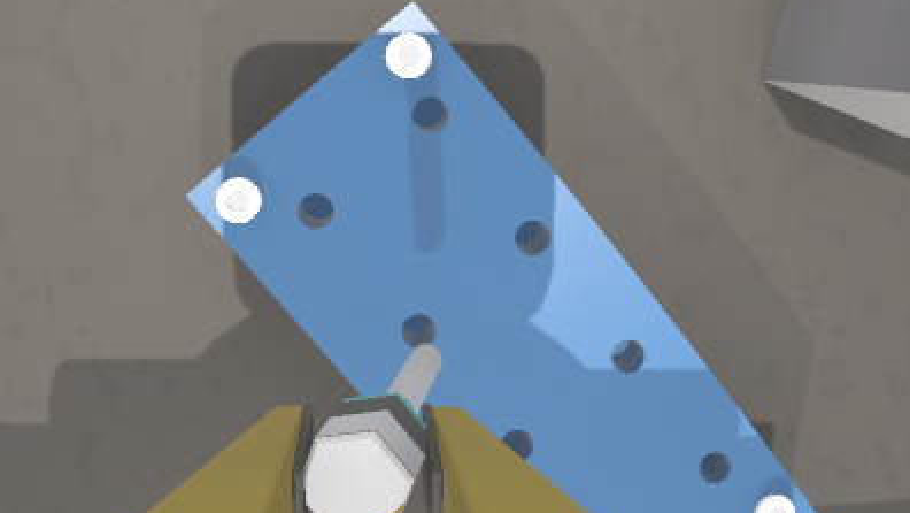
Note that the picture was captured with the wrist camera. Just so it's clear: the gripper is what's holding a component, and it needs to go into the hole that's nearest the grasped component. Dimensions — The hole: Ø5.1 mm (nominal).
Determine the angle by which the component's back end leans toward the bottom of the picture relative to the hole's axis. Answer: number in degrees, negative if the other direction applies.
0
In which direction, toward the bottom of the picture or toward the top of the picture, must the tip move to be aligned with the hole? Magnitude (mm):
2.0 mm up
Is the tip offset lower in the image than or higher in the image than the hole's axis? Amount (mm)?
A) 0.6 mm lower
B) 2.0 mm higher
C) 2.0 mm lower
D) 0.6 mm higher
C
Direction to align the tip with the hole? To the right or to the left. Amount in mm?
0.7 mm left
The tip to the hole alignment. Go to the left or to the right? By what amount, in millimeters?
0.7 mm left
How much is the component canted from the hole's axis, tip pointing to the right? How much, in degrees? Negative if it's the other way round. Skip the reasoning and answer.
11
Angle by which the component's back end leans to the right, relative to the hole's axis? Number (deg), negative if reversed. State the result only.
-11
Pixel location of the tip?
(426, 359)
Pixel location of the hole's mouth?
(418, 331)
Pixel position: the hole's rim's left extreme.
(401, 331)
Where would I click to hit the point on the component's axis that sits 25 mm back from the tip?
(397, 410)
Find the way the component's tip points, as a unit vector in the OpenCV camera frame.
[0.18, -0.25, 0.95]
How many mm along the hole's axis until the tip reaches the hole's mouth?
Hard to tell when looking along the axis: probably 3 to 22 mm. A look from the side would help.
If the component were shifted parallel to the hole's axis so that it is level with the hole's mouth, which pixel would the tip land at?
(423, 344)
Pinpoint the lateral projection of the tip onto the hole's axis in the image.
(421, 345)
